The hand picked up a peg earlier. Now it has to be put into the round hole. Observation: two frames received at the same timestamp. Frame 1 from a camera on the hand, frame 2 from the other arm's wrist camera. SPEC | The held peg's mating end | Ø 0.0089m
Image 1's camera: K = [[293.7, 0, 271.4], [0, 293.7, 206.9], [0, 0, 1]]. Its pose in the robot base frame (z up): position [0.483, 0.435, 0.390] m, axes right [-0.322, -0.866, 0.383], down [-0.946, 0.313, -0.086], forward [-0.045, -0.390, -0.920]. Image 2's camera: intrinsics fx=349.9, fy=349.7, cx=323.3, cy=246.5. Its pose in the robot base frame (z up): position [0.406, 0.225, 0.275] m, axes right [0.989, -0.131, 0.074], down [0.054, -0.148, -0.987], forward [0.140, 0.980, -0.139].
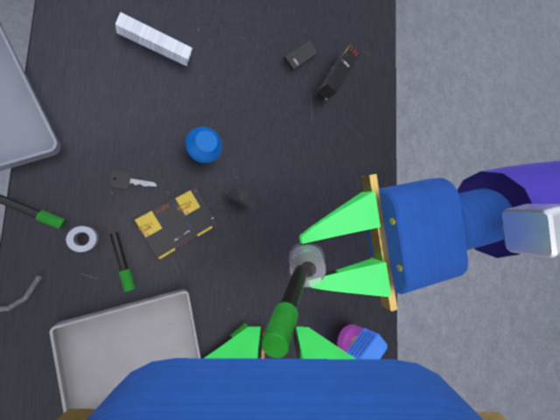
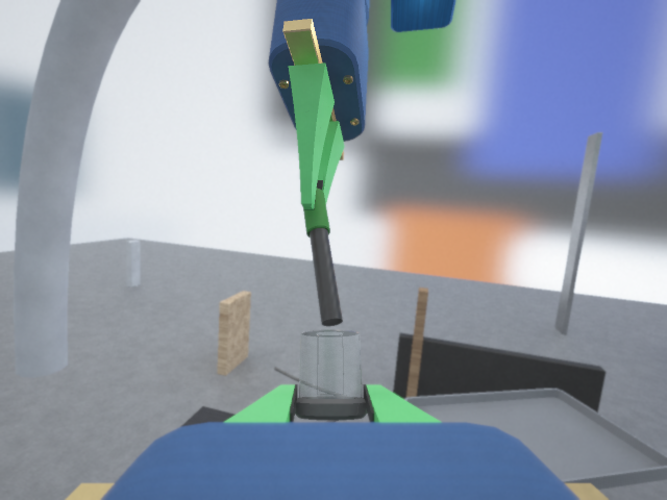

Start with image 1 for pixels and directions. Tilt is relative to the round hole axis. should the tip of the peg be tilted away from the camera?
yes
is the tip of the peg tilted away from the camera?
no
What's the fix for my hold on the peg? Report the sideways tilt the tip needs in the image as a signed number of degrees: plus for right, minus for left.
-10°
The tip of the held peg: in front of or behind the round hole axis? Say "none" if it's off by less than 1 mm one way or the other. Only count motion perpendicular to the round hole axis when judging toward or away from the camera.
none
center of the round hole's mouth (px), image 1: [307, 269]
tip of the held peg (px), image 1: [301, 271]
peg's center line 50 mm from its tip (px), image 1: [284, 319]
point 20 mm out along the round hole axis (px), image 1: [308, 279]
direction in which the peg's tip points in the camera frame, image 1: [0.25, -0.24, 0.94]
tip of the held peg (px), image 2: [332, 322]
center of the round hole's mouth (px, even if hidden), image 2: [330, 333]
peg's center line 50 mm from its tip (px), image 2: [317, 224]
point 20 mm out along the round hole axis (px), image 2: [329, 284]
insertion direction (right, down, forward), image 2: [0.00, 0.93, -0.36]
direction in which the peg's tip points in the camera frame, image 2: [0.13, 0.84, -0.53]
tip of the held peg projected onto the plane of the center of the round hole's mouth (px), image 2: [332, 335]
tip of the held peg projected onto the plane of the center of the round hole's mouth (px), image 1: [300, 269]
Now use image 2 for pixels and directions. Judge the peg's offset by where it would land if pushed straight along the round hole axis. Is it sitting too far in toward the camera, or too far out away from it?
Too far out away from it
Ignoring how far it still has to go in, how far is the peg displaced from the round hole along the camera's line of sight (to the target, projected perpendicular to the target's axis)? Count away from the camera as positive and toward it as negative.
+4 mm
